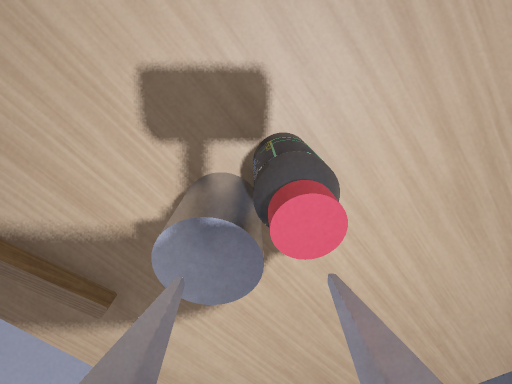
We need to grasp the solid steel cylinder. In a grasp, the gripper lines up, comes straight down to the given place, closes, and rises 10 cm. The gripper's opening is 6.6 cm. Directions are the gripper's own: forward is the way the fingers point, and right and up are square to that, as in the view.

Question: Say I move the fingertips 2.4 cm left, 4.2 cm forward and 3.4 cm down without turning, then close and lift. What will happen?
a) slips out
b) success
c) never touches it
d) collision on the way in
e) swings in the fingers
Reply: a

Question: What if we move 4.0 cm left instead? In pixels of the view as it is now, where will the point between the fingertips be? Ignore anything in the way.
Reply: (168, 280)

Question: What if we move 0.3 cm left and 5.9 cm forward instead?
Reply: (250, 214)

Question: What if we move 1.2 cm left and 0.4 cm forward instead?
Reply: (230, 272)

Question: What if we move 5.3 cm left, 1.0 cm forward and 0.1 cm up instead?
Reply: (148, 264)

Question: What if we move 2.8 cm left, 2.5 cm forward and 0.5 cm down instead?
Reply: (207, 253)

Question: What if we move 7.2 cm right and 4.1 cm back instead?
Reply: (499, 378)
